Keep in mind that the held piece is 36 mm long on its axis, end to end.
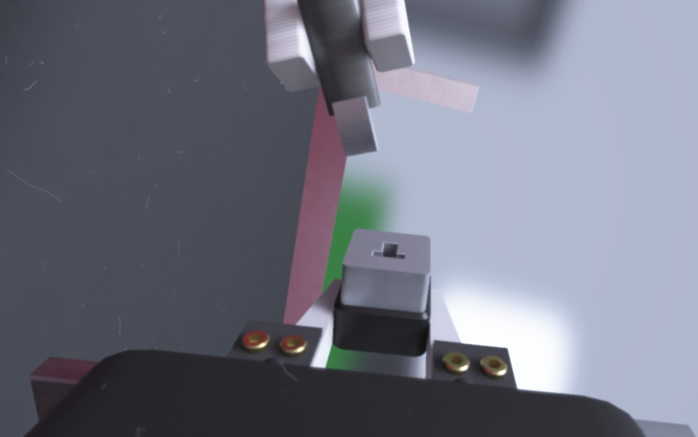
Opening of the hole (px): (389, 249)
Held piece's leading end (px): (364, 150)
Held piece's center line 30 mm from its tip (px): (333, 22)
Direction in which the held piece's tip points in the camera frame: [0.21, 0.94, 0.29]
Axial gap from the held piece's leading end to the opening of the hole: 26.4 mm
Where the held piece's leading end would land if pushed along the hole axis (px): (358, 247)
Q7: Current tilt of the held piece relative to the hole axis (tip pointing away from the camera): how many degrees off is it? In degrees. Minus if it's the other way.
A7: -2.5
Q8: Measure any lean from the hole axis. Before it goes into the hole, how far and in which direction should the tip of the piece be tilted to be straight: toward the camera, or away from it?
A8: 2.5° away from the camera
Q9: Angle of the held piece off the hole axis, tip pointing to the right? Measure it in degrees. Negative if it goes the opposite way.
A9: 17.6
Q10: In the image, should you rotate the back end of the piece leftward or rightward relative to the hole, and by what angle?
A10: Rightward, 17.6°
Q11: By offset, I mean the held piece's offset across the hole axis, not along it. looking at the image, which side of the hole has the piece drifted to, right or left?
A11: left
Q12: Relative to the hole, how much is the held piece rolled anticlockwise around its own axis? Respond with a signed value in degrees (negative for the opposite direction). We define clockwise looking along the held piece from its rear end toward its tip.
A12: -4.3
